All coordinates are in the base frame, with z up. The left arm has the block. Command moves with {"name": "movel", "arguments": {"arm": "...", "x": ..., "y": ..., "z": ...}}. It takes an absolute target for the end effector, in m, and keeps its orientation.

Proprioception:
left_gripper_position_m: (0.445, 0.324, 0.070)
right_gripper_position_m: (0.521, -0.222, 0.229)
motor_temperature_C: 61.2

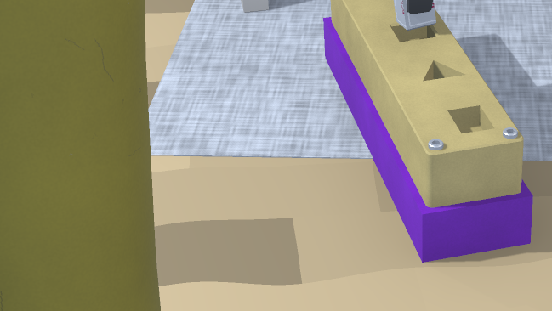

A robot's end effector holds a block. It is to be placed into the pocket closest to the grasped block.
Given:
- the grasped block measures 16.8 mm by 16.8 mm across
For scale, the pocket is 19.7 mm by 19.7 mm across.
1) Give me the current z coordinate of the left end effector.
0.070 m
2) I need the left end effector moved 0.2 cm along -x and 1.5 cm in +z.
{"name": "movel", "arguments": {"arm": "left", "x": 0.443, "y": 0.324, "z": 0.085}}
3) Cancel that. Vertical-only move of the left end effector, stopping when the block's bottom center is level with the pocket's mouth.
{"name": "movel", "arguments": {"arm": "left", "x": 0.445, "y": 0.324, "z": 0.068}}
